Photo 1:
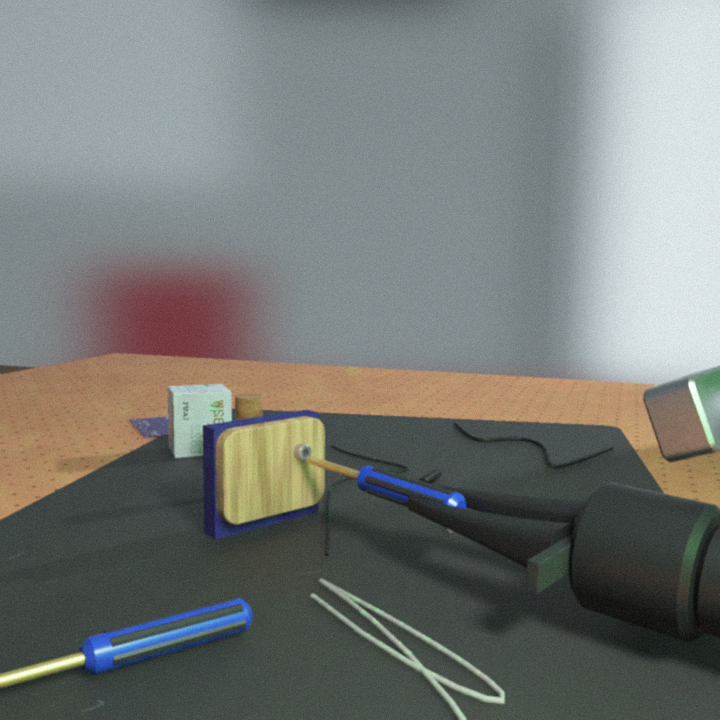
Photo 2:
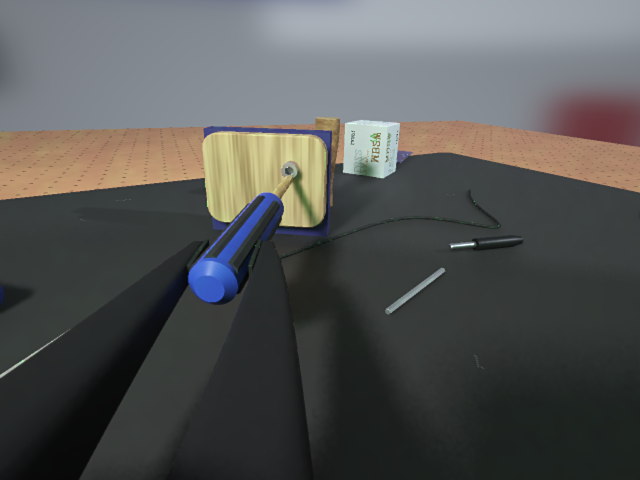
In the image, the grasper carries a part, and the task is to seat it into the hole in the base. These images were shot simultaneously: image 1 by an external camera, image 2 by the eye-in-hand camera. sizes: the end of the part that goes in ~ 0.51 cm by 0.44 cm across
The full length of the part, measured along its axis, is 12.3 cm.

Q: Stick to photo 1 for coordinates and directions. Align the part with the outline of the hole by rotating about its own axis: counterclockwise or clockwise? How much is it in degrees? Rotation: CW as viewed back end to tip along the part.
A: Unclear from this view: somewhere between 15 degrees clockwise and 13 degrees counterclockwise. I'd look again from closer, or from another side.
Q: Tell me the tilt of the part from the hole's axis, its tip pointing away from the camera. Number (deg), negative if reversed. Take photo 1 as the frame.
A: -1
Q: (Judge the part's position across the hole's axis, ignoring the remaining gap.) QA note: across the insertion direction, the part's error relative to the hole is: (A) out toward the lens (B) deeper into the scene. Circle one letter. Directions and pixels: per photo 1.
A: B
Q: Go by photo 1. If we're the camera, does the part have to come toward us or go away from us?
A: toward us
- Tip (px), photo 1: (309, 459)
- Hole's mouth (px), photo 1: (305, 453)
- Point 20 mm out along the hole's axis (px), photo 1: (326, 459)
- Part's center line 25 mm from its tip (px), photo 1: (335, 468)
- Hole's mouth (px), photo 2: (289, 171)
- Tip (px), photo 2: (289, 178)
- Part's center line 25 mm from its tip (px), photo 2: (280, 190)
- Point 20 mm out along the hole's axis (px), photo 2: (281, 179)
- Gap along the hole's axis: 2.6 mm
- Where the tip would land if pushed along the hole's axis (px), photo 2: (290, 177)
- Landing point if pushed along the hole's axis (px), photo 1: (306, 458)
